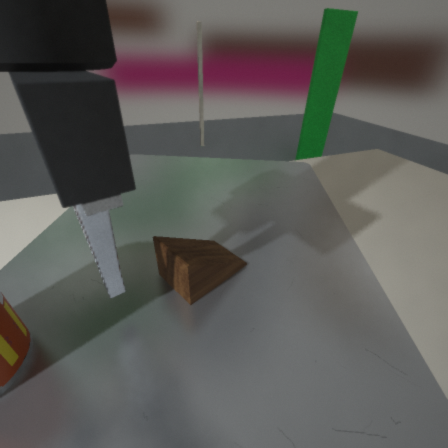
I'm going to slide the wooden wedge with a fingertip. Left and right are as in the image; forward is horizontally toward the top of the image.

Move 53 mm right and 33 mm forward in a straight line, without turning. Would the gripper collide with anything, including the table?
Yes
